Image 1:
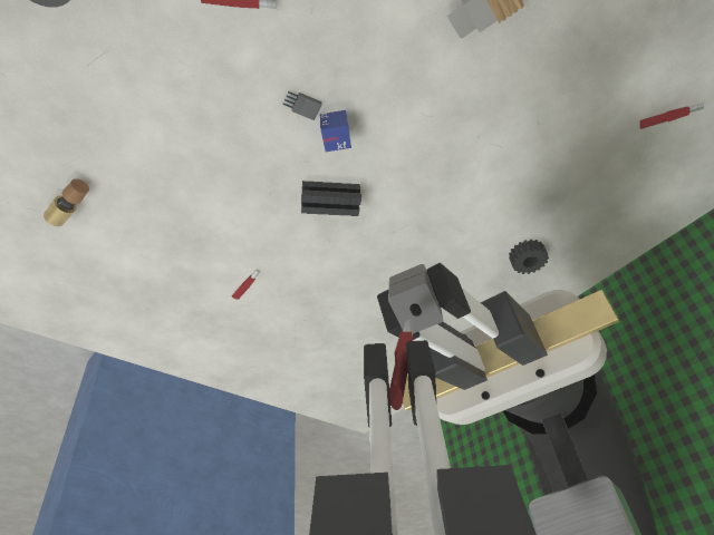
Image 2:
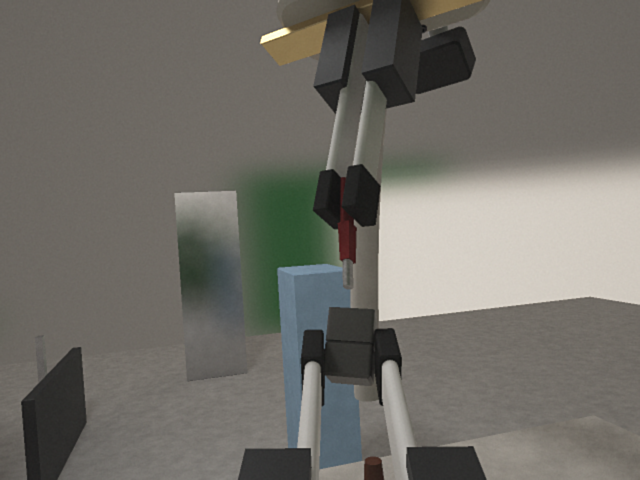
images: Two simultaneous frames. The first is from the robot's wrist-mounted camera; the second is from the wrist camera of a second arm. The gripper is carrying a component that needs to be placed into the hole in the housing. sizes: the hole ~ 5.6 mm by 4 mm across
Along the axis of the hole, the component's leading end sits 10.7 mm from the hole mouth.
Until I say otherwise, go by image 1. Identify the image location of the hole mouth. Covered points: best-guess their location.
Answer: (415, 310)
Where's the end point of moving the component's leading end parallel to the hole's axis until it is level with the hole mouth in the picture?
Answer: (409, 313)
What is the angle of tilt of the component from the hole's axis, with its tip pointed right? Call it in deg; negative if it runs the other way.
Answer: 6.0
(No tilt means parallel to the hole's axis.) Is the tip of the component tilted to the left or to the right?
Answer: The tip is tilted to the right.
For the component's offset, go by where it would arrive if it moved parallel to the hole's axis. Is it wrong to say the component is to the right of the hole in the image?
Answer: Yes
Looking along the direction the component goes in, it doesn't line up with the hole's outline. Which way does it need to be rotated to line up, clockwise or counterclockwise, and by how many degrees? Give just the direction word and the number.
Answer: counterclockwise 21.1
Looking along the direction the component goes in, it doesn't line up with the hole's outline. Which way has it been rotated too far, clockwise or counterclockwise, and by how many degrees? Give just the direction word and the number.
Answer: clockwise 21.1
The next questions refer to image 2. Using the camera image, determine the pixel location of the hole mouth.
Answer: (354, 315)
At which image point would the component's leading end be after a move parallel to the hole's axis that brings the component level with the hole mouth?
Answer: (345, 314)
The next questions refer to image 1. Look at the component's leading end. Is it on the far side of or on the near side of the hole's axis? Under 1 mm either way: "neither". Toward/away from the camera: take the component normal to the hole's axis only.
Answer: far side
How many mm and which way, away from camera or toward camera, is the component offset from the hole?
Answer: 1.4 mm away from the camera.
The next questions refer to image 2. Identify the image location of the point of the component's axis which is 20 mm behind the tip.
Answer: (347, 240)
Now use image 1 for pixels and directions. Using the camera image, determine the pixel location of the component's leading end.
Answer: (409, 325)
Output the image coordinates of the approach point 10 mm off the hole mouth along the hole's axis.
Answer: (416, 320)
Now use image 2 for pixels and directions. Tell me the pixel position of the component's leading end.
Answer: (348, 287)
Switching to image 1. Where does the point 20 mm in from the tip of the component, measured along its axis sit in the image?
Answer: (404, 351)
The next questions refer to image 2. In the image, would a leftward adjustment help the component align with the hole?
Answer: No
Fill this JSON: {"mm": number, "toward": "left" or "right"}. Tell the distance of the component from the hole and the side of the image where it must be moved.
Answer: {"mm": 3.1, "toward": "right"}
